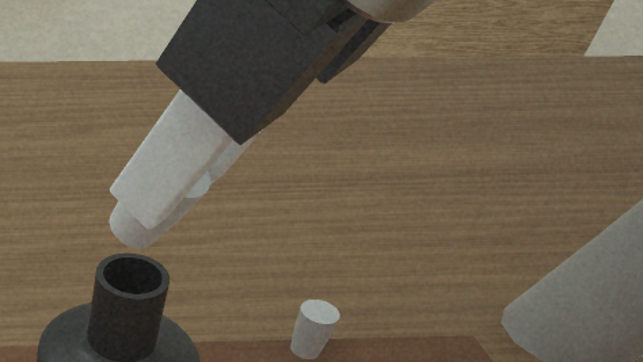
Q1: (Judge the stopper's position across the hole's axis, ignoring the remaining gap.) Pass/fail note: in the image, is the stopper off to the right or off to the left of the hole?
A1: Off to the left
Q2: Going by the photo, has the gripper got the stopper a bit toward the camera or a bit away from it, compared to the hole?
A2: A bit toward the camera, 6.3 mm.
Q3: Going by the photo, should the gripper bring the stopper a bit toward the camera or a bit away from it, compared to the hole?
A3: A bit away from the camera, 6.3 mm.
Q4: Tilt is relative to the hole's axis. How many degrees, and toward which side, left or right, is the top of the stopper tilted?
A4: 21 degrees, right
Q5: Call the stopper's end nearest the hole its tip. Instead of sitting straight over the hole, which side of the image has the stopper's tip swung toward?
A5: Left
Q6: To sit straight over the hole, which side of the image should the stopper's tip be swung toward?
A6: Right
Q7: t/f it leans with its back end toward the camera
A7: true
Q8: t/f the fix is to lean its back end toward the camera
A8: false
